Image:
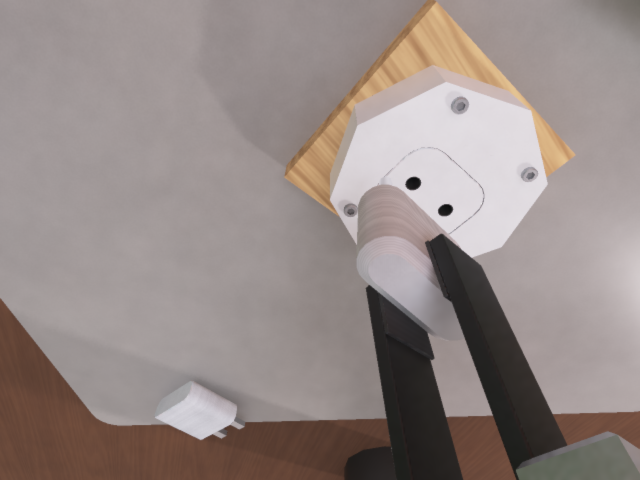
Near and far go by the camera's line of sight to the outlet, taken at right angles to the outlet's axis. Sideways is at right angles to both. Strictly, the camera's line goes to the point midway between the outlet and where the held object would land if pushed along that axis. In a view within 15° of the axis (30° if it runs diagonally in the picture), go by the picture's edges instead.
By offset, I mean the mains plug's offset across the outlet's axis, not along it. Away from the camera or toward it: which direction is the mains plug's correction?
Away from the camera.

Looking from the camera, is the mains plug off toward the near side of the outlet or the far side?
Near side

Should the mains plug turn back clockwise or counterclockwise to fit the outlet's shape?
counterclockwise

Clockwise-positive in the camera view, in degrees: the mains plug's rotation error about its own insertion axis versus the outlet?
3°

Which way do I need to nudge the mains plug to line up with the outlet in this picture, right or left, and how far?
Right, 8.6 mm

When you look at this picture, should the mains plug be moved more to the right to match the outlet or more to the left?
right

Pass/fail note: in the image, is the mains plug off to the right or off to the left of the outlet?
Off to the left

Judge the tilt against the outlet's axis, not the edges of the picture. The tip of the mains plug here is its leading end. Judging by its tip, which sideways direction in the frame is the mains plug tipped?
Right

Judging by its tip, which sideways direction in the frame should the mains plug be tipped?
Left

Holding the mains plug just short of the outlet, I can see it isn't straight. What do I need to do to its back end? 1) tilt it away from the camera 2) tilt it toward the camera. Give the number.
1

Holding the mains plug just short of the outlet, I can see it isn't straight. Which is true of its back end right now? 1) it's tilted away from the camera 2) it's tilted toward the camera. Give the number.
2
